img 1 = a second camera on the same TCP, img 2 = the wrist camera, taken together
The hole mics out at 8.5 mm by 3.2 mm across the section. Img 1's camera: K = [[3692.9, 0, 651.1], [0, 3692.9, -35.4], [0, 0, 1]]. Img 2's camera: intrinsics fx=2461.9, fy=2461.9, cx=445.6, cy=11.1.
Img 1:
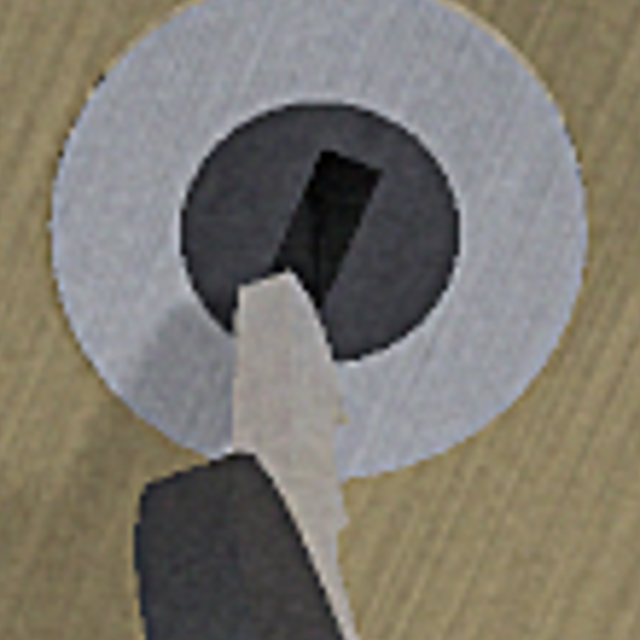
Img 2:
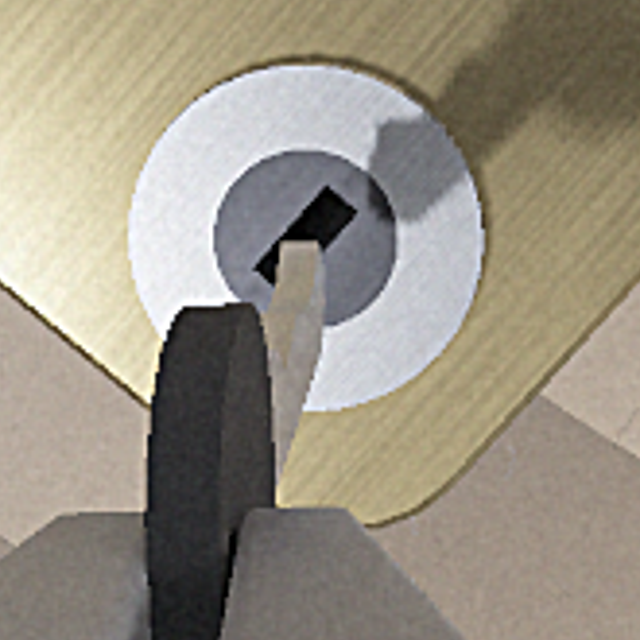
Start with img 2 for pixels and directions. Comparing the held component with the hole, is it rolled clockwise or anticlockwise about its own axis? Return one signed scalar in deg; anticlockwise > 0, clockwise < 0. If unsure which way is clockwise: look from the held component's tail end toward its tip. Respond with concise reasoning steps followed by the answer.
Across its tip, its midline runs from [288, 285] to [324, 285]
Matched to the hole, that would run from [292, 273] to [320, 297]
So it's rolled about 42° anticlockwise
Answer: +42
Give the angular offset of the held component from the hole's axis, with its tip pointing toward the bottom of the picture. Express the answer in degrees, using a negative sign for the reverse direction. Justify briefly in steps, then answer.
Tip at [306, 285]
50 mm back along its center line: [198, 564]
If it were straight, that would be at [230, 542]
The difference has a component of 21.7 px toward the bottom of the picture
At about 19.58 px/mm, that's 21.7 / 19.58 = 1.1 mm
Its tail end leans asin(1.1 / 50) = 1° that way, so its tip points toward the top of the picture
Answer: -1
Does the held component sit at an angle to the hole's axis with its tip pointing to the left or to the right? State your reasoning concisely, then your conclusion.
Tip at [306, 285]
50 mm back along its center line: [198, 564]
If it were straight, that would be at [230, 542]
The difference has a component of 32.6 px to the left
At about 20.39 px/mm, that's 32.6 / 20.39 = 1.6 mm
Its tail end leans asin(1.6 / 50) = 2° that way, so its tip points to the right
Answer: Right
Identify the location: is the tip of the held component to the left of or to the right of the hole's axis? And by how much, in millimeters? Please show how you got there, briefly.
Tip at [306, 285], hole at [305, 240]
Gap along the axis ≈ 12.7 mm
Pushed straight in, it lands at [318, 242]
Its miss has a component of 13.2 px to the right
Scale that way ≈ 13.48 px/mm
Offset = 13.2 / 13.48 = 1.0 mm
Answer: Right, 1.0 mm
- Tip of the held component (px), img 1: [294, 333]
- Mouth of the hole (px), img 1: [320, 234]
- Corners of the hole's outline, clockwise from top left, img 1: [322, 146], [383, 170], [317, 320], [257, 297]
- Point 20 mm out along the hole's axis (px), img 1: [313, 391]
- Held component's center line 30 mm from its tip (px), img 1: [295, 604]
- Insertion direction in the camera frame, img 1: [-0.07, -0.28, 0.96]
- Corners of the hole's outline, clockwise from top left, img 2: [326, 184], [359, 212], [285, 295], [252, 268]
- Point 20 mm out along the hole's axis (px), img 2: [283, 311]
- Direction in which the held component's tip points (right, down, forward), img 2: [0.05, -0.16, 0.99]
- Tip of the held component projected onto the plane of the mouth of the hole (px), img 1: [300, 237]
